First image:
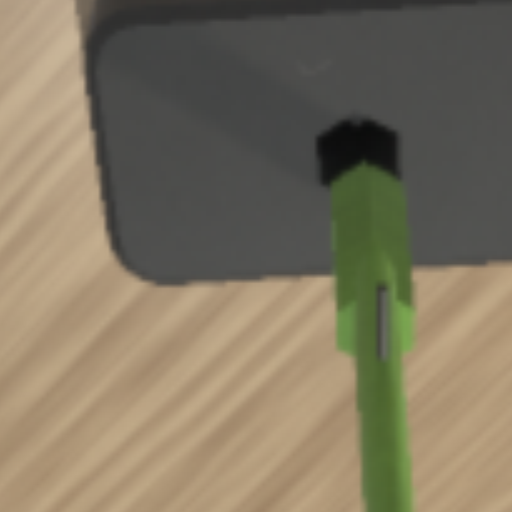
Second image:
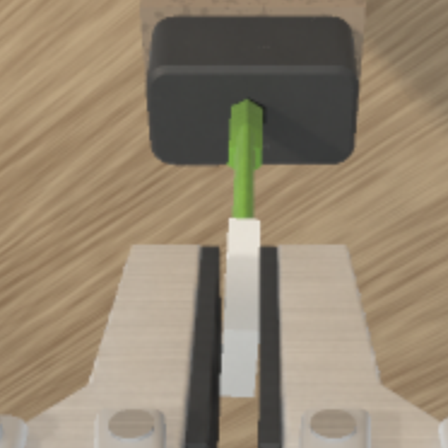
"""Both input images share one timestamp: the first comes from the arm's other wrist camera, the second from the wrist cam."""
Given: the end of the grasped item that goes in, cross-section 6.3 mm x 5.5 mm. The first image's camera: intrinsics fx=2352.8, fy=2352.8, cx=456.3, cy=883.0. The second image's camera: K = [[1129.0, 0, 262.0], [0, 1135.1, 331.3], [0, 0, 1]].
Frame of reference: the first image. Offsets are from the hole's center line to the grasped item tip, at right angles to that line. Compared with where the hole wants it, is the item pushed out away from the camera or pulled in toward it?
Pushed out

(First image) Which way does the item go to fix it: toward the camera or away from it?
Toward the camera, 1.6 mm.

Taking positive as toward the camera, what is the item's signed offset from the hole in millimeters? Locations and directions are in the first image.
-1.6 mm

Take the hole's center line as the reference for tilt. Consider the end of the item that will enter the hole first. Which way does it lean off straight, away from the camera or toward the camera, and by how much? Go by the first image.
Toward the camera, 9.3°
